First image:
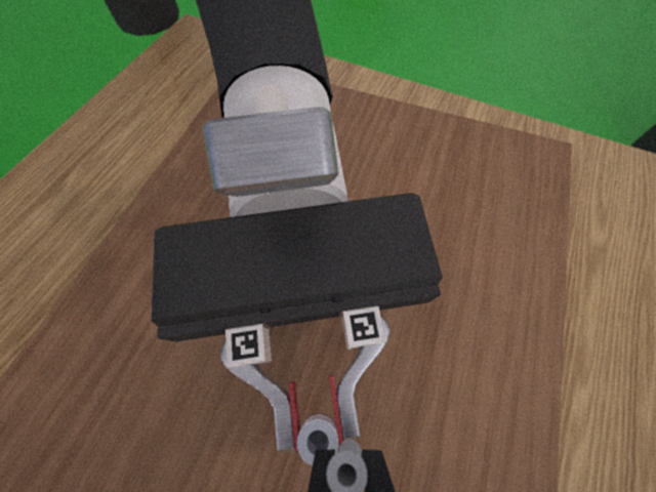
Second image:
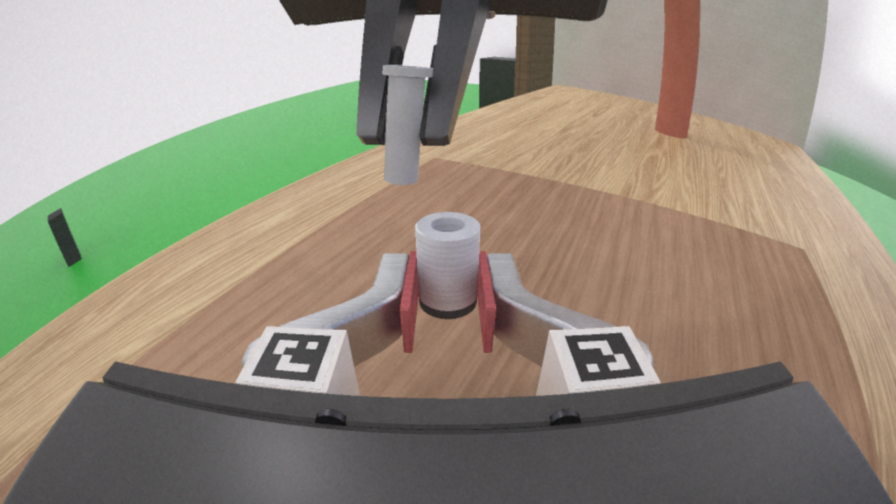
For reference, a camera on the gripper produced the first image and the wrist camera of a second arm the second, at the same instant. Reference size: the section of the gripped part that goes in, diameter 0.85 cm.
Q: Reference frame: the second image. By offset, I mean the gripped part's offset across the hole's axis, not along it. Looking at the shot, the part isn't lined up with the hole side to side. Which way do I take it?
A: Right

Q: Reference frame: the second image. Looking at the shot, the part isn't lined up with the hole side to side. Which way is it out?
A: Left

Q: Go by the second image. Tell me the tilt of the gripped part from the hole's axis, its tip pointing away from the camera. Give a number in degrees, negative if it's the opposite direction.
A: 1

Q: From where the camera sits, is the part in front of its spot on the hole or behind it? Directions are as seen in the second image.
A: behind

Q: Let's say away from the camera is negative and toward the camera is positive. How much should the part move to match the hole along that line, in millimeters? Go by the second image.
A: +4.0 mm

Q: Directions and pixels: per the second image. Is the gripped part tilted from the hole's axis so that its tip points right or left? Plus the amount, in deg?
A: Left, 6 degrees
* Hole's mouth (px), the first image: (317, 442)
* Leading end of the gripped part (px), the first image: (350, 452)
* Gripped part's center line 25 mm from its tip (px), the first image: (347, 472)
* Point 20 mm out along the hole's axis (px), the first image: (316, 453)
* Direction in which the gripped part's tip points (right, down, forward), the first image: [0.10, 0.37, 0.93]
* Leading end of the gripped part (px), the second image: (400, 179)
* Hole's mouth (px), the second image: (447, 224)
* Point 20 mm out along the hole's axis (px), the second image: (447, 147)
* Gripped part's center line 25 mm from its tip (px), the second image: (407, 79)
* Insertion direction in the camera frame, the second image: [0.00, 0.87, 0.49]
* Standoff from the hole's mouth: 11.1 mm
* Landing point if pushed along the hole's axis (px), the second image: (403, 219)
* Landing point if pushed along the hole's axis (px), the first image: (348, 446)
